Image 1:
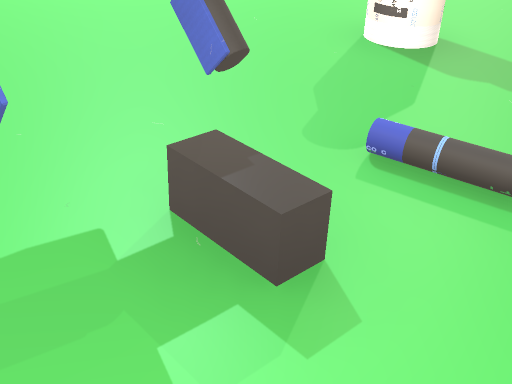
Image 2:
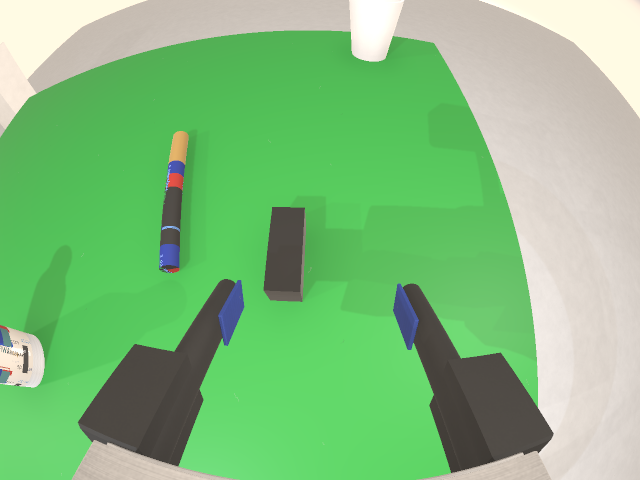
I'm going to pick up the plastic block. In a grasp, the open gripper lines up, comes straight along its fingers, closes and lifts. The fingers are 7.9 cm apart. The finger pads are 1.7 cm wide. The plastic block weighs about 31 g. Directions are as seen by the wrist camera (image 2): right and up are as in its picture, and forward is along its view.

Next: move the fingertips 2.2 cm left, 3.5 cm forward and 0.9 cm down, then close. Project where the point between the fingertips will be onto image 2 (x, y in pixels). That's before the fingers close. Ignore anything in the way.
(284, 299)

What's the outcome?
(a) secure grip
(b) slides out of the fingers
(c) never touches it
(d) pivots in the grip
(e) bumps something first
a

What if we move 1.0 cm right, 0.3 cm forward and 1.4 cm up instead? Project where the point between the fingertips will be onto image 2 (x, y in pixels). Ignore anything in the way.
(337, 269)

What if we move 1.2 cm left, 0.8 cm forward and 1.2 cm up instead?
(296, 270)

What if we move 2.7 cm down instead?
(319, 346)

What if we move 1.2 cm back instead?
(318, 301)

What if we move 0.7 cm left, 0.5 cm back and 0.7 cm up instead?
(305, 284)

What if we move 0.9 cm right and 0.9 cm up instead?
(336, 280)

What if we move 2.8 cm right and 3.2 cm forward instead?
(363, 286)

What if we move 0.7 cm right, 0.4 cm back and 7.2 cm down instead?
(332, 419)
